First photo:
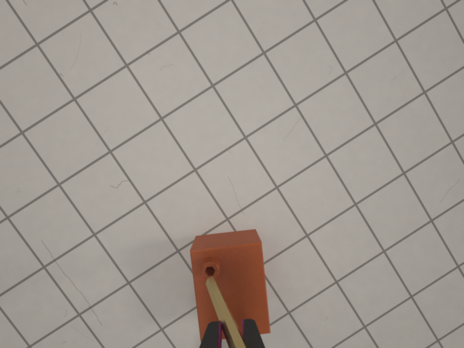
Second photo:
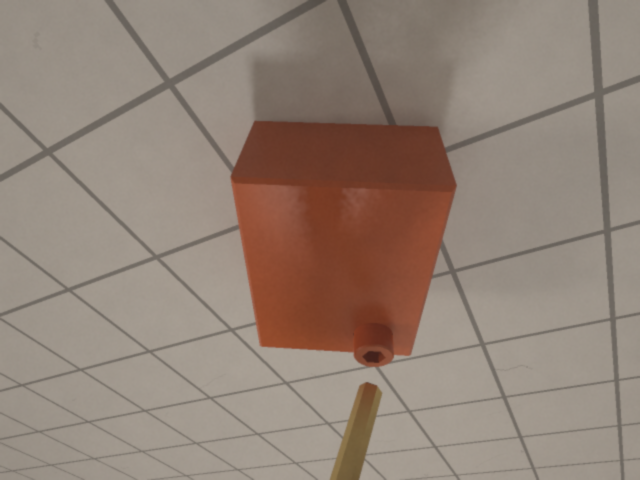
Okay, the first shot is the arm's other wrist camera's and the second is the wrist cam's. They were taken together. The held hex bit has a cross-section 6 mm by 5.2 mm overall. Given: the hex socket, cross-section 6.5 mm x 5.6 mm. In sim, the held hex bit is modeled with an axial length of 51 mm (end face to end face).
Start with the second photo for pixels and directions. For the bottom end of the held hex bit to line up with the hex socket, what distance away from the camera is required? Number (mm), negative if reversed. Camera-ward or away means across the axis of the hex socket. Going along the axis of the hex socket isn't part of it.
1.0

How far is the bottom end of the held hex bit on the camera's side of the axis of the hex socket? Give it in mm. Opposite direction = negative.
1.0

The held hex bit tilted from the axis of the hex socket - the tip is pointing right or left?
right
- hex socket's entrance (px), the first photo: (210, 271)
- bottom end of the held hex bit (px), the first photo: (210, 281)
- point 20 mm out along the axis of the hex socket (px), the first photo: (207, 292)
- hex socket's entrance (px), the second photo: (373, 357)
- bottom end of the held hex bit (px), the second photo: (371, 387)
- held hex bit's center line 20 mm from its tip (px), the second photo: (347, 469)
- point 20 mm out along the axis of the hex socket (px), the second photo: (376, 432)
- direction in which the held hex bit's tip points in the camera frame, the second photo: [0.35, -0.64, 0.68]
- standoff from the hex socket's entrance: 9.4 mm
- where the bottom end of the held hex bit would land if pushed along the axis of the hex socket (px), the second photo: (370, 354)
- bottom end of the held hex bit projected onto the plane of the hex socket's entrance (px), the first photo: (211, 272)
